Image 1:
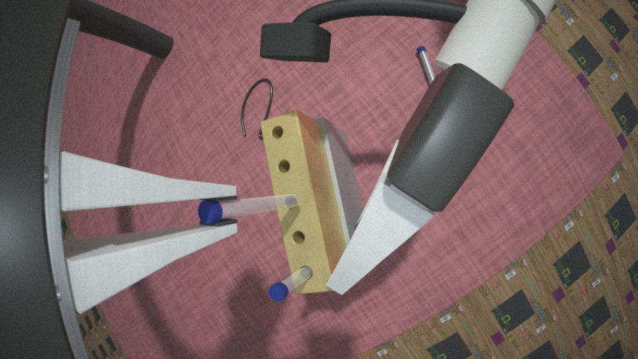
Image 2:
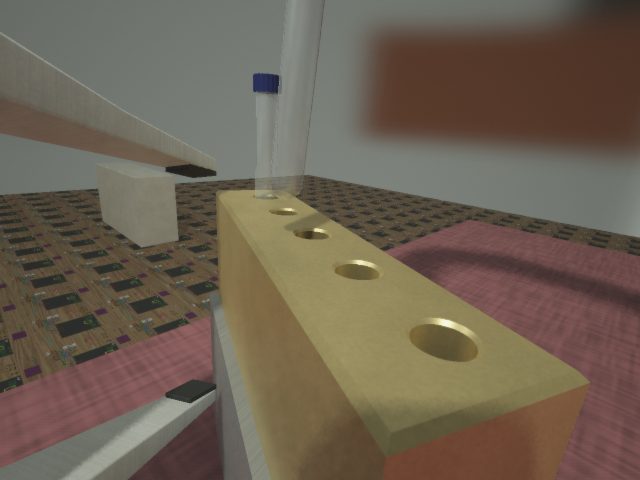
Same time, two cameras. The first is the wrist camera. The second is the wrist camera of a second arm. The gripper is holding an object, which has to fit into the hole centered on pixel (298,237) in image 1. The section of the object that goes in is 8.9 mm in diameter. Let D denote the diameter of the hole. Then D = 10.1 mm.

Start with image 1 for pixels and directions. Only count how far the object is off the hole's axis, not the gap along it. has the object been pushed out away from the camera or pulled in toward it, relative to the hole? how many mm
pulled in toward the camera, 10.5 mm
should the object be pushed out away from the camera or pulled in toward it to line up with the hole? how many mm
pushed out away from the camera, 10.5 mm
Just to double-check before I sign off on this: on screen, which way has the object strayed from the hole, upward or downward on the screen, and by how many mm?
Upward, 27.2 mm
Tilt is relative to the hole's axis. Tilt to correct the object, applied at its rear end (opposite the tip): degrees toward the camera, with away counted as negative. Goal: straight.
5°
